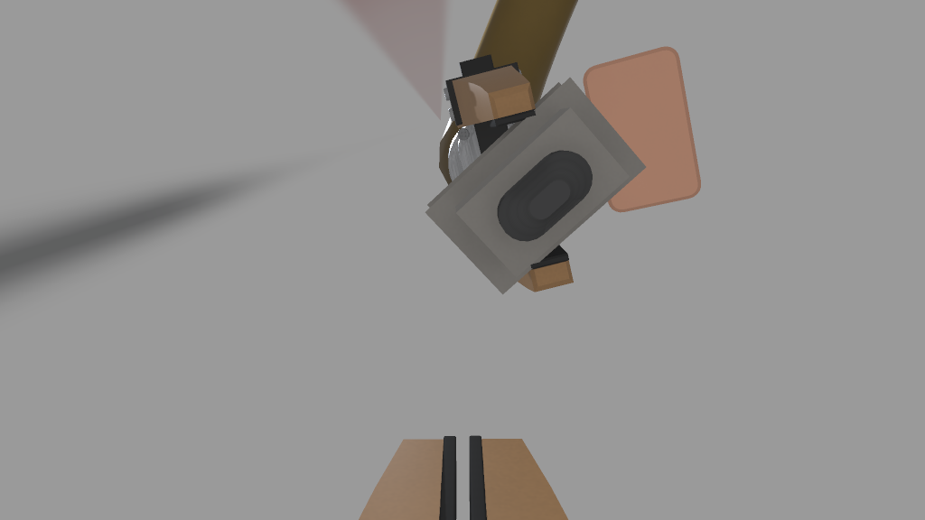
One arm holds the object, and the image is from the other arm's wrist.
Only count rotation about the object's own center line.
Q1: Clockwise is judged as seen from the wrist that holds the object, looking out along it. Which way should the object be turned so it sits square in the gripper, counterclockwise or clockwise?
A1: counterclockwise
